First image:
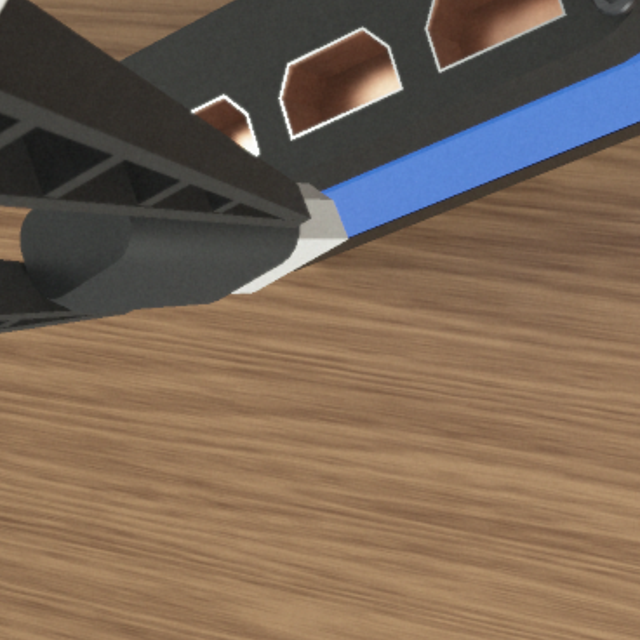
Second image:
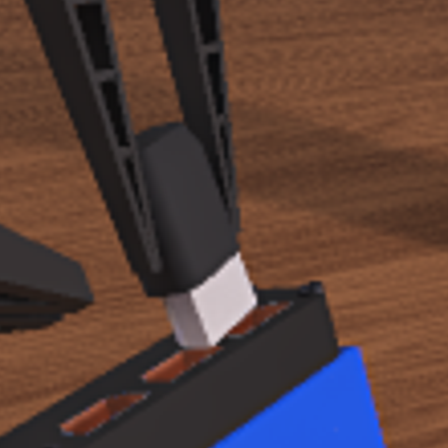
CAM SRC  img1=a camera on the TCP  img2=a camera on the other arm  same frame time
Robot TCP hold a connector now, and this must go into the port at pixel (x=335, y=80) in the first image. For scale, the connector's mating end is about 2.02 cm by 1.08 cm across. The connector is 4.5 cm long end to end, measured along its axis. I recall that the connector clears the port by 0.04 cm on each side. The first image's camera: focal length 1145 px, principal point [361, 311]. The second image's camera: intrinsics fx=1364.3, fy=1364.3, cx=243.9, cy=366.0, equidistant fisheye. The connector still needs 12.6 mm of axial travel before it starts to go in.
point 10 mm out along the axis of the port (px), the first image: [306, 70]
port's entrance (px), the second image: [179, 363]
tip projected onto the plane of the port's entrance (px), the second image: [230, 379]
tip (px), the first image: [288, 234]
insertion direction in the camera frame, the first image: [0.44, -0.02, 0.90]
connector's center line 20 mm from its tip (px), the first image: [204, 234]
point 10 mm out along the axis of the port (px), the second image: [167, 324]
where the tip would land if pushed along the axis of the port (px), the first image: [326, 237]
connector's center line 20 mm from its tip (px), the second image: [183, 245]
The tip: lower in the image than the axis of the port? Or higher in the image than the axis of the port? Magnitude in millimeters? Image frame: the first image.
25.7 mm lower
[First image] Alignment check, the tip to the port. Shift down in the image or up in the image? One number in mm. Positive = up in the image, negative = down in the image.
25.7
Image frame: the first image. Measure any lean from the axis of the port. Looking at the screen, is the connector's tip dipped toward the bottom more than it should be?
No
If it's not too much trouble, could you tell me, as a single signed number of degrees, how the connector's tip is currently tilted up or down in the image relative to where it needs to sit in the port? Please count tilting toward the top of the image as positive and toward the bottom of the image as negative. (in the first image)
+4°
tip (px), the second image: [215, 327]
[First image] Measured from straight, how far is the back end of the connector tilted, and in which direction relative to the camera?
6°, away from the camera
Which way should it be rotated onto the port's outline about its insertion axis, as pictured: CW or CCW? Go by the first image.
CW
